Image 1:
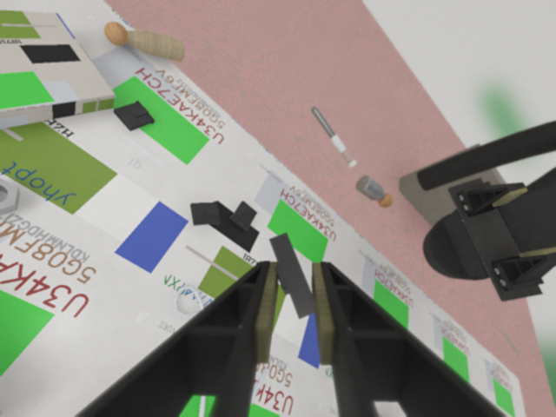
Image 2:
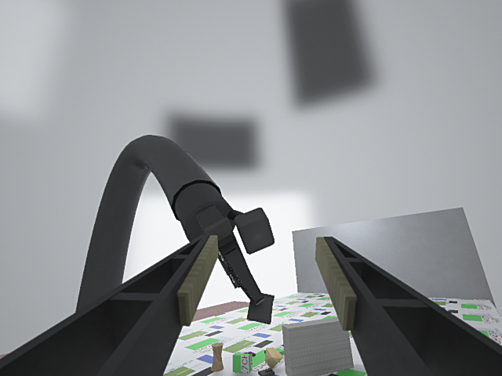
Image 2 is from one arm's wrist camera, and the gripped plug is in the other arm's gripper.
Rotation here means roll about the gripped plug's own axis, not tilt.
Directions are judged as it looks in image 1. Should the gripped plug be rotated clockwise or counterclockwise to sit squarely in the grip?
clockwise
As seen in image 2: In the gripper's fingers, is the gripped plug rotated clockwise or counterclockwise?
clockwise
